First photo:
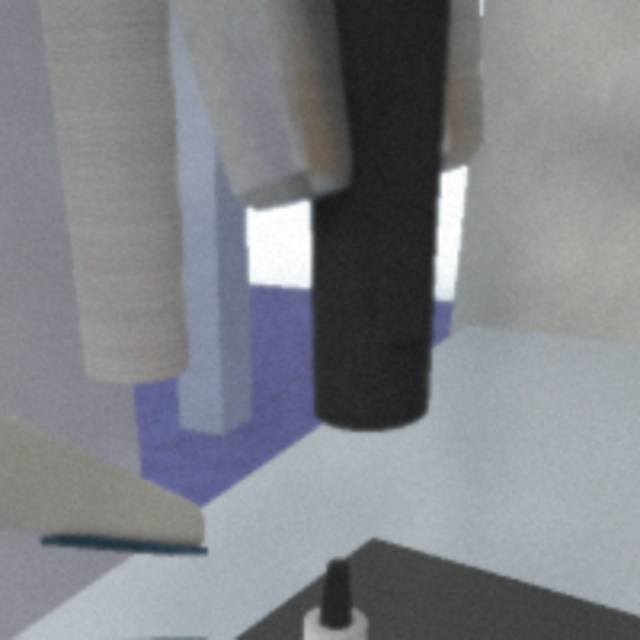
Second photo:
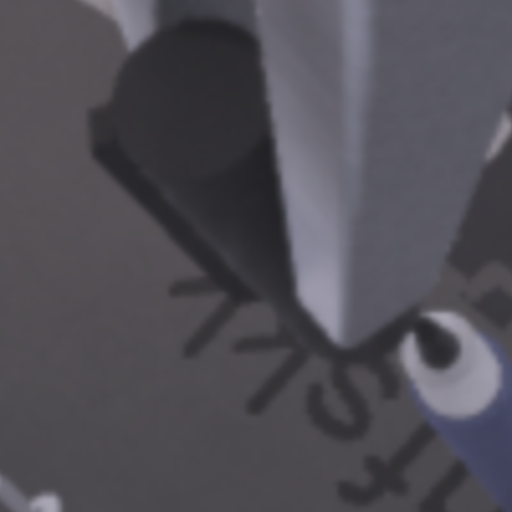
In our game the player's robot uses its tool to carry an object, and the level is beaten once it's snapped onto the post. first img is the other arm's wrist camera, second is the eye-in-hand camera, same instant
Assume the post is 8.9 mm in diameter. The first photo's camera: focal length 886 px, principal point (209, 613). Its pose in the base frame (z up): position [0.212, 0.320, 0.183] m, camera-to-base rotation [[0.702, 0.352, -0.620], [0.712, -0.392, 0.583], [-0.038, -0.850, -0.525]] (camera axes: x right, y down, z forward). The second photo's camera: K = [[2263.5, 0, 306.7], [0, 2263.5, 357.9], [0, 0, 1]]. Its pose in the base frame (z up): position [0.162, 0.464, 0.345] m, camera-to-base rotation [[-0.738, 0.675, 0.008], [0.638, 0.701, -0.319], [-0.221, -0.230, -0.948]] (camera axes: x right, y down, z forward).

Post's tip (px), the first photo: (338, 563)
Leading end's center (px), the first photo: (370, 410)
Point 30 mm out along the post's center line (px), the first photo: (349, 315)
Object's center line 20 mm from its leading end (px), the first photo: (373, 213)
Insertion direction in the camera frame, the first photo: [0.04, 0.85, 0.53]
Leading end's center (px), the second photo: (355, 300)
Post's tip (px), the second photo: (425, 329)
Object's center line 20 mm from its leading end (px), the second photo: (297, 228)
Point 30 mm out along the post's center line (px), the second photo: (366, 246)
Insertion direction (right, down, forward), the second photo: [0.22, 0.23, 0.95]
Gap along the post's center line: 20.5 mm
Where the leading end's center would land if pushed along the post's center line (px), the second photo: (397, 353)
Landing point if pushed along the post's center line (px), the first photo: (360, 573)
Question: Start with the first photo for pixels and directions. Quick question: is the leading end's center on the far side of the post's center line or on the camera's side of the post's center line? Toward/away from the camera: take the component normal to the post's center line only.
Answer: Camera's side
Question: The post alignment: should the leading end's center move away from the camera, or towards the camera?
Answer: Away
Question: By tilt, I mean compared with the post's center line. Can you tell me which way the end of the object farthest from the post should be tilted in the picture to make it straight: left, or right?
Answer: Right
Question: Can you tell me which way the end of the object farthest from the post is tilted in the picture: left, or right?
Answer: Left
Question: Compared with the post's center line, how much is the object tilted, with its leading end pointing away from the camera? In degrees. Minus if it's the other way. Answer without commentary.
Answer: 3
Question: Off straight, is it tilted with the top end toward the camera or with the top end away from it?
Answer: Top toward
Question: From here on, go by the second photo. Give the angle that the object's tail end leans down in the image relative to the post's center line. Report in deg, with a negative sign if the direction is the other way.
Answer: -3
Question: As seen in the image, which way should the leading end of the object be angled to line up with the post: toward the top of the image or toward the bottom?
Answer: top
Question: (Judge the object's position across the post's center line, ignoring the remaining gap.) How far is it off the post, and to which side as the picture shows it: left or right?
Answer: 2.9 mm to the left
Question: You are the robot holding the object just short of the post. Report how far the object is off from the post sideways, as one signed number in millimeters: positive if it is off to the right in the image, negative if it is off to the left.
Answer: -2.9 mm
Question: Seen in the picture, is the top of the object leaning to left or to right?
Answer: left
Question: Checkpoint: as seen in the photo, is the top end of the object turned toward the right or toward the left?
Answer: left
